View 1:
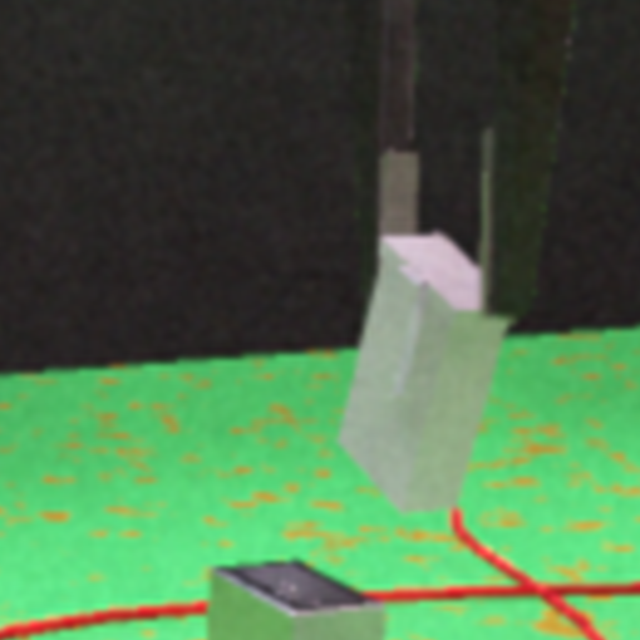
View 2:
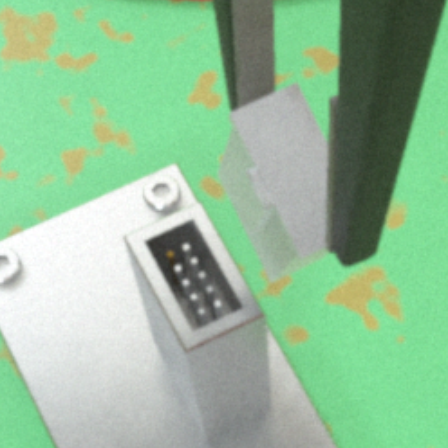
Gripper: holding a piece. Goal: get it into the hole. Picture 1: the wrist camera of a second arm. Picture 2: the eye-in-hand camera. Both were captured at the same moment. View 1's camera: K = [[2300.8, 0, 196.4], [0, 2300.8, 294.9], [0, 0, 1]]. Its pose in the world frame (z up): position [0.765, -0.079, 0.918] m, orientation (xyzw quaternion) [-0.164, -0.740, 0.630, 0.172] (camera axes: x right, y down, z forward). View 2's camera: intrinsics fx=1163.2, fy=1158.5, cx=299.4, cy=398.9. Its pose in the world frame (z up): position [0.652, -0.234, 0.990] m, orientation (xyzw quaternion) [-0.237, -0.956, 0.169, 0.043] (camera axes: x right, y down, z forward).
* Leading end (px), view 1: (395, 476)
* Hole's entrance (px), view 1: (296, 584)
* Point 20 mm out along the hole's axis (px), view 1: (305, 416)
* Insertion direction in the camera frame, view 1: [-0.05, 0.99, 0.15]
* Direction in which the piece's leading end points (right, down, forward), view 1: [-0.18, 0.87, 0.45]
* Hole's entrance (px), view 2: (193, 273)
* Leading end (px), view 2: (270, 217)
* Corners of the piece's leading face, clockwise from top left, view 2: (217, 174), (269, 150), (322, 258), (270, 283)
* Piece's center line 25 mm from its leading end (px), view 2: (296, 174)
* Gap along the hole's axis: 13.1 mm
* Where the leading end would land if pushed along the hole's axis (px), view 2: (272, 263)
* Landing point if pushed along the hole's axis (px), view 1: (388, 584)

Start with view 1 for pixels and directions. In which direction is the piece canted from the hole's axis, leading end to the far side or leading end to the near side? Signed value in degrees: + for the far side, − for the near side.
18

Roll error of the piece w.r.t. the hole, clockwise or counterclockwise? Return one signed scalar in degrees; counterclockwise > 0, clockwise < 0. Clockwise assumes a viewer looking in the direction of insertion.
0

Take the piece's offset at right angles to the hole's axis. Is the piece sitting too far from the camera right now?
Yes

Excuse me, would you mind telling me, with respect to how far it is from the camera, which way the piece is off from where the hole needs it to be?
Too far from the camera

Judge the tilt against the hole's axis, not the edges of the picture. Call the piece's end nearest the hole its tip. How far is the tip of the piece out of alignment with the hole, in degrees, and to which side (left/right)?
9 degrees, left

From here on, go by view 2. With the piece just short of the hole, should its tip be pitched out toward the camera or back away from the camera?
Out toward the camera

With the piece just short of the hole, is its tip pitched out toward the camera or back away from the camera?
Back away from the camera
